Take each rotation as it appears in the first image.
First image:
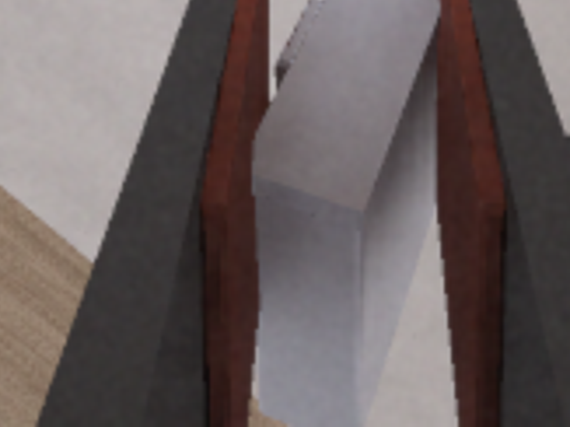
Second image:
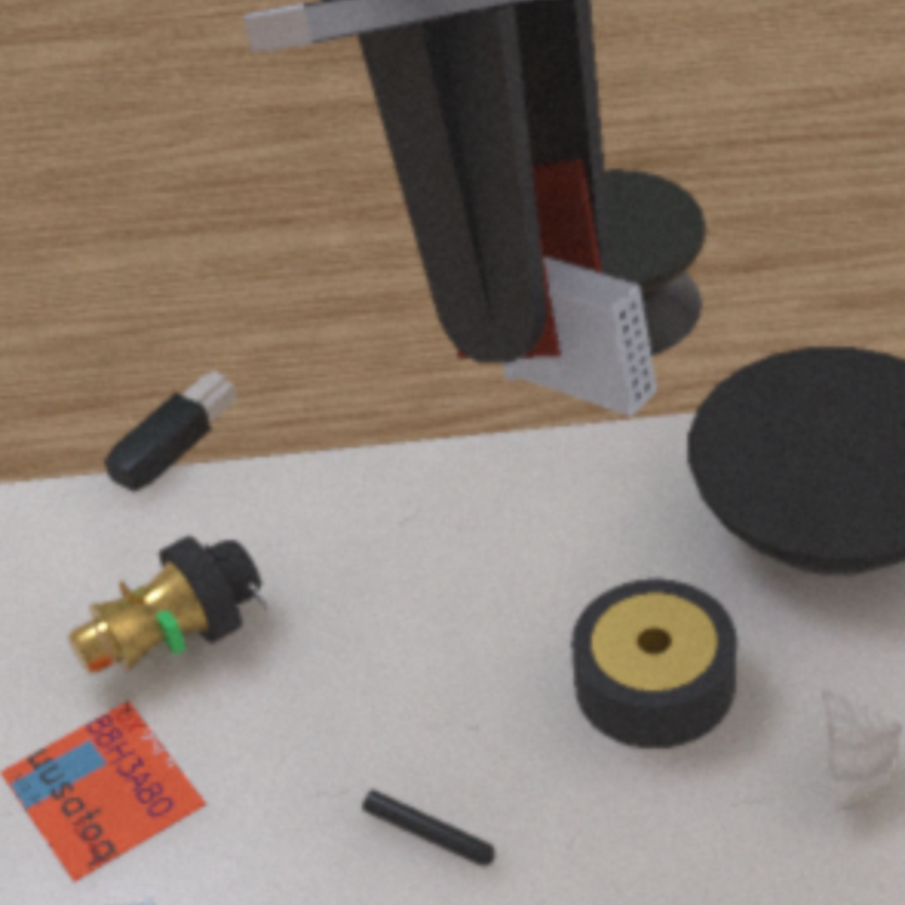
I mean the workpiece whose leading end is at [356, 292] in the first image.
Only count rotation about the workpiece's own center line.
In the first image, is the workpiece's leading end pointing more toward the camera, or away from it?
Away
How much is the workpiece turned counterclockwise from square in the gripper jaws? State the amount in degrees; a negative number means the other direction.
-20
